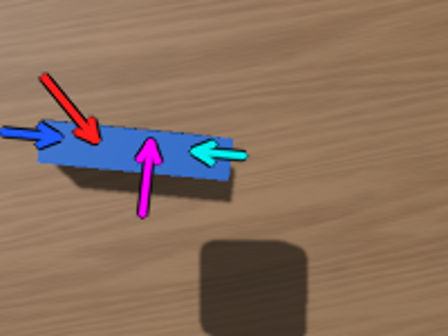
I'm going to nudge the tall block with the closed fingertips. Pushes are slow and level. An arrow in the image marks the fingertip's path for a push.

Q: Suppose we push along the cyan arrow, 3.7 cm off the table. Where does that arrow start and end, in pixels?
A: From (243, 155) to (194, 151)

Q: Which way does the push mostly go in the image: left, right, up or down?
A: left

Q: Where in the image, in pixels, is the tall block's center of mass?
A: (122, 145)

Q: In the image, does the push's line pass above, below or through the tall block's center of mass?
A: Through it

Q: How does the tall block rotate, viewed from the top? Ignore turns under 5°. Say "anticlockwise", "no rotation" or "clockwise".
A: no rotation
